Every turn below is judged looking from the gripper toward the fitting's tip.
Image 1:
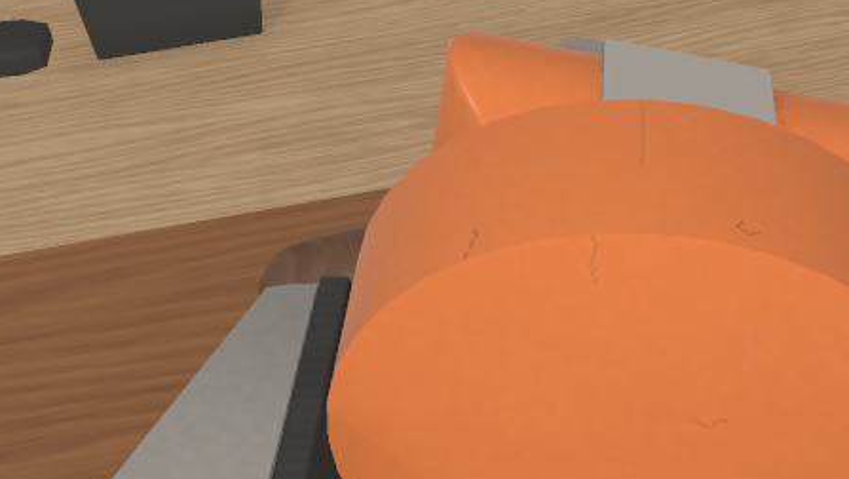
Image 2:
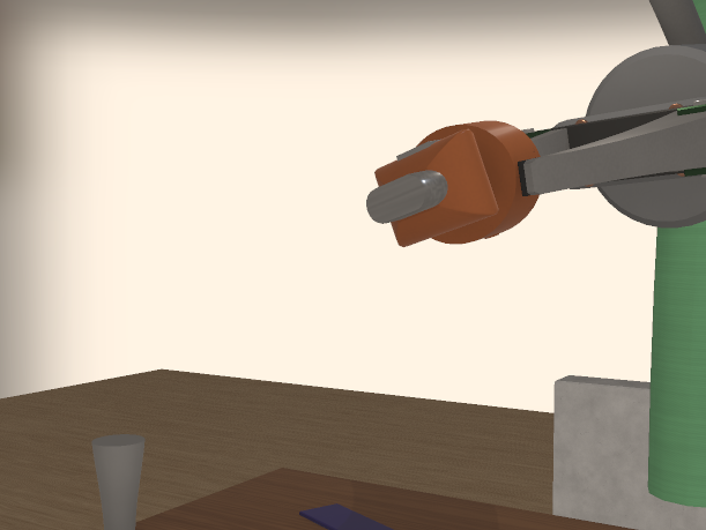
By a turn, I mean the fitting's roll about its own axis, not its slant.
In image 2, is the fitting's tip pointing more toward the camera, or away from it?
Toward

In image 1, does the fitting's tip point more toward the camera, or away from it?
Away

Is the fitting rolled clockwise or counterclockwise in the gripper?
Clockwise
